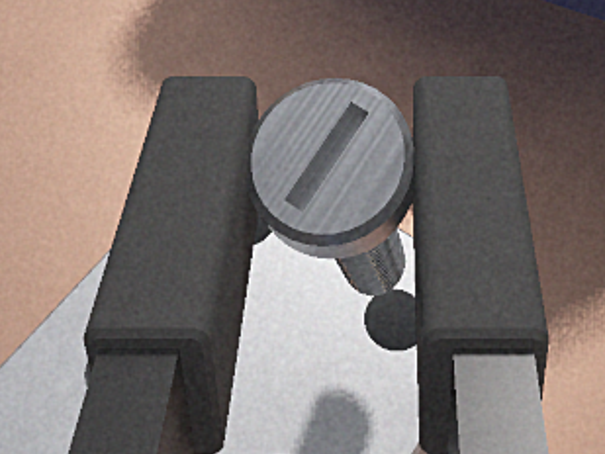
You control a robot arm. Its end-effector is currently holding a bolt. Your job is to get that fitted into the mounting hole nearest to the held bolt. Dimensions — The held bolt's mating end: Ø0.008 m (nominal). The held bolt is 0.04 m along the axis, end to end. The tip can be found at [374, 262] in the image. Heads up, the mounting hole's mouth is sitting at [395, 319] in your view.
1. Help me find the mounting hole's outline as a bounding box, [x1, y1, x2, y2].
[364, 288, 426, 351]

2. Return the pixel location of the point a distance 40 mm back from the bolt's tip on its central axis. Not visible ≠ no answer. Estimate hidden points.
[328, 156]

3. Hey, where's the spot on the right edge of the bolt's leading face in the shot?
[404, 269]

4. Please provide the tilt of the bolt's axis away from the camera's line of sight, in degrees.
14°

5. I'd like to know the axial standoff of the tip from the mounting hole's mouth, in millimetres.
14 mm

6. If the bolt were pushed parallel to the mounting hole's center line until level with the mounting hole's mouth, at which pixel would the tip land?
[365, 313]

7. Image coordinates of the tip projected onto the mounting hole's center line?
[406, 269]

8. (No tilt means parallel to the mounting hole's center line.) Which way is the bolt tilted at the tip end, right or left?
Right

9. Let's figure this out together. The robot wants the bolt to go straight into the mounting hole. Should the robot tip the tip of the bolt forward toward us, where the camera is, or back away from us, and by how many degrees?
Forward toward us, 16 degrees.

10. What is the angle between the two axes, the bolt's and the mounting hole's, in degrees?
18°
